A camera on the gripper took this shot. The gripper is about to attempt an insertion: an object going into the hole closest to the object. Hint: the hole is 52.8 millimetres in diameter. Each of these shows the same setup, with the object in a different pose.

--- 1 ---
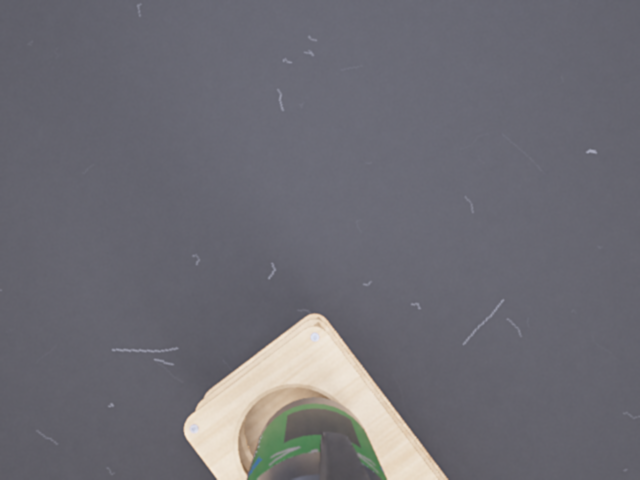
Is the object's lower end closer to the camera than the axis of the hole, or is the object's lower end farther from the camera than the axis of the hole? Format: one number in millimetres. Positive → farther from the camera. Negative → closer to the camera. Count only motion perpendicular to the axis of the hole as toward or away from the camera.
0.8
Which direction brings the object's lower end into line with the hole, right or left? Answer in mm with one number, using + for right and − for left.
-8.6
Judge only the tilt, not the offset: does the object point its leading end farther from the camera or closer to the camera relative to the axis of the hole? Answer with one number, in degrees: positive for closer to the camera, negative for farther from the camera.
-5.6

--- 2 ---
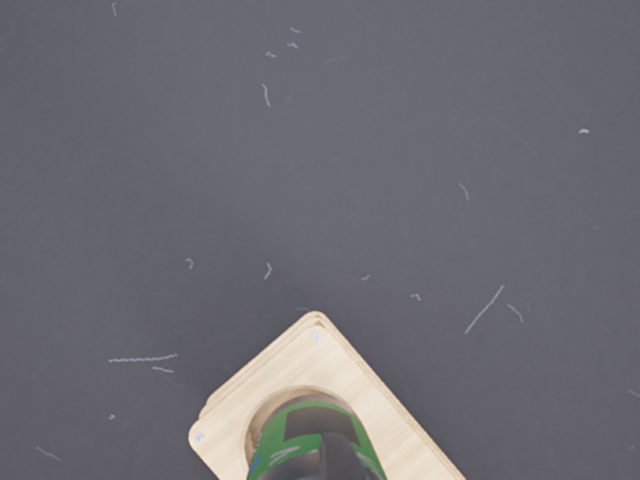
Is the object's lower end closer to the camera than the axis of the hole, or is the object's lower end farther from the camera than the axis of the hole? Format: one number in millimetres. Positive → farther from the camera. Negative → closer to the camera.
0.6
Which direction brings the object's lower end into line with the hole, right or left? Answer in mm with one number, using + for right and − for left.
-4.5
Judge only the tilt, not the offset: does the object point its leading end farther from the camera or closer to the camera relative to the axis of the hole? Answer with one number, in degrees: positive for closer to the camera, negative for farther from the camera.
-5.7

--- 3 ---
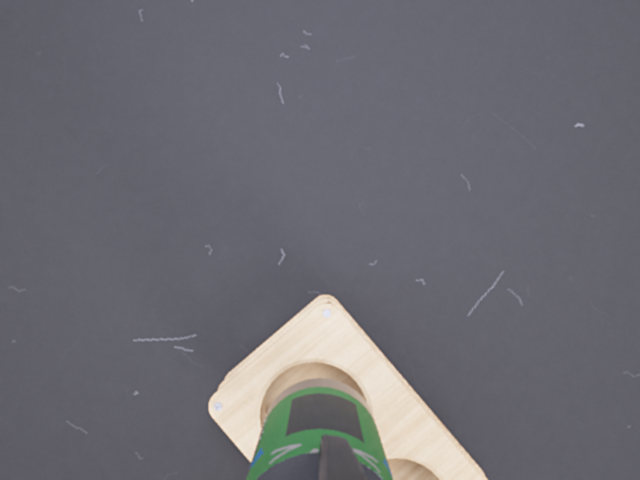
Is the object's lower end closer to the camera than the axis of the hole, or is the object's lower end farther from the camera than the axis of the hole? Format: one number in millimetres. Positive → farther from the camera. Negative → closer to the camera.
0.7
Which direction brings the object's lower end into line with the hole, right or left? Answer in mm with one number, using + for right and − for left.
-2.6
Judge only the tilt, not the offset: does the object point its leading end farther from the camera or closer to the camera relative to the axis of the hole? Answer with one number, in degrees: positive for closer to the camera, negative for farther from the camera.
0.0

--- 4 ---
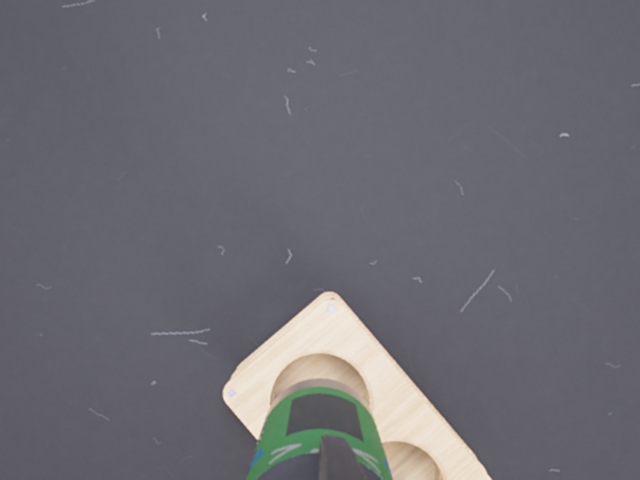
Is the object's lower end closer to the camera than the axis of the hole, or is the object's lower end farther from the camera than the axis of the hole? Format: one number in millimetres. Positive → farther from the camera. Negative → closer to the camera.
0.0
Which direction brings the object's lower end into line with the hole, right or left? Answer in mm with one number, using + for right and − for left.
0.0
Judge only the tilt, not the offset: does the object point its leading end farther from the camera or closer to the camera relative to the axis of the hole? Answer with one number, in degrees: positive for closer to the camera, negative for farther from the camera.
0.0

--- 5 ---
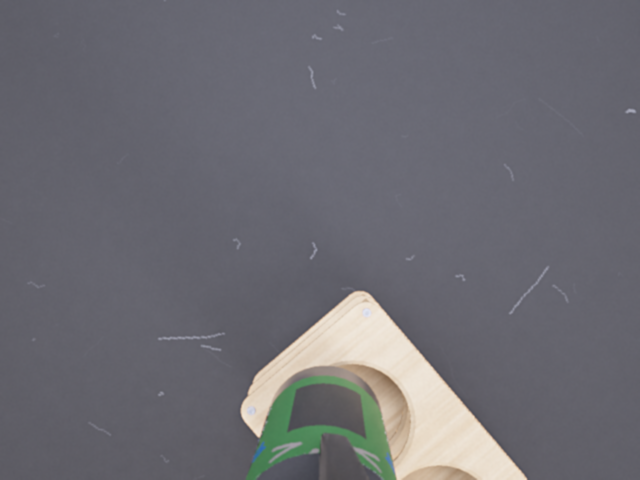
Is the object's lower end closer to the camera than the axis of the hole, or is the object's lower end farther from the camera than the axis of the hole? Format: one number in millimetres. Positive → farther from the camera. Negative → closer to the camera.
-4.1
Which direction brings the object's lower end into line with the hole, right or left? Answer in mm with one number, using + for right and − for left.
12.3
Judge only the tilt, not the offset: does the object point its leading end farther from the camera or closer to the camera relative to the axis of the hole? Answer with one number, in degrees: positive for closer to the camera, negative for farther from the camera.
2.4

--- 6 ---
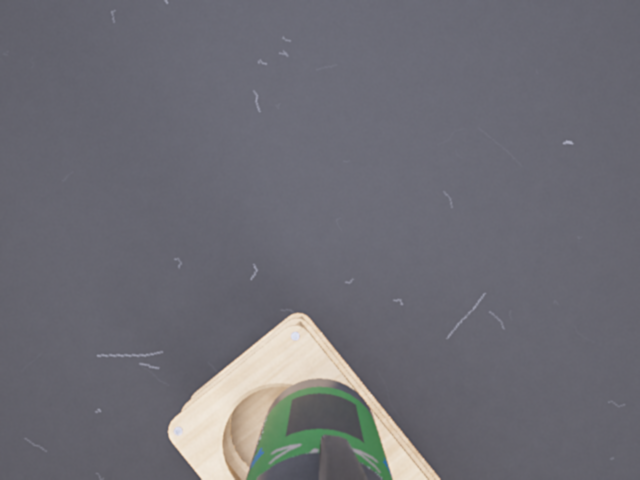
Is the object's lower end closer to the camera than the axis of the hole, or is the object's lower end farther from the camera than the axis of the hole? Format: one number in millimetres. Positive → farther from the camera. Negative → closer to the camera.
-9.5
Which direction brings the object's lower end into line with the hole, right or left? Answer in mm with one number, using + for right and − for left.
-17.5
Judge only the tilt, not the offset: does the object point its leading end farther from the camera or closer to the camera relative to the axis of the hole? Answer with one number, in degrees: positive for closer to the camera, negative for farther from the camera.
0.0
